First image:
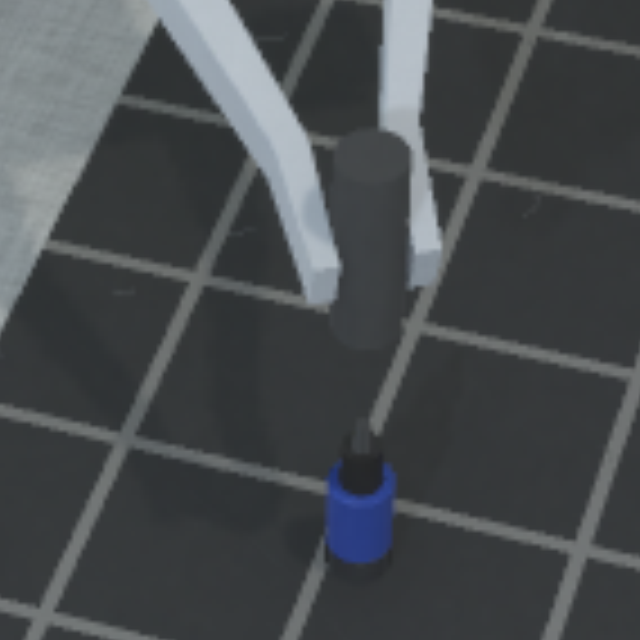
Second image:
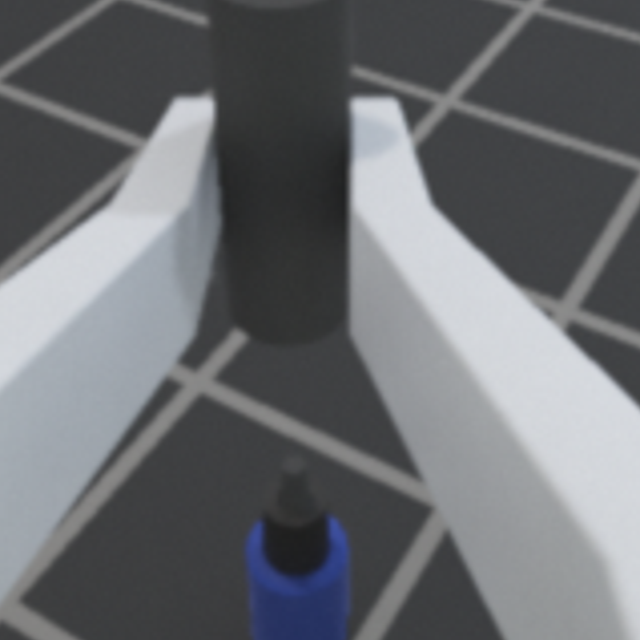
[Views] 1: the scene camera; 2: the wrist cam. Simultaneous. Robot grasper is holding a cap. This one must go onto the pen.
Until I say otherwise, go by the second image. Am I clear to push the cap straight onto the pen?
Yes. It's lined up and straight, so push it straight on.
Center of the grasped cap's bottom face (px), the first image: [366, 323]
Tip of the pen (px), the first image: [363, 423]
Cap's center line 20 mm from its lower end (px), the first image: [369, 249]
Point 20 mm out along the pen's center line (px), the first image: [365, 354]
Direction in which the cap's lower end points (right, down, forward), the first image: [0.07, 0.60, 0.80]
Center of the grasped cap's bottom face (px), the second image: [288, 302]
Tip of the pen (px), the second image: [294, 464]
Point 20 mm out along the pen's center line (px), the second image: [290, 354]
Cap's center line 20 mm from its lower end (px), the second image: [284, 165]
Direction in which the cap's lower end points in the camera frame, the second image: [0.00, 0.83, 0.55]
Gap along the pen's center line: 28.5 mm
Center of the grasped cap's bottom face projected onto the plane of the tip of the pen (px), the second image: [294, 464]
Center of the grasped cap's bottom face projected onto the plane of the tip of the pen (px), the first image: [363, 423]
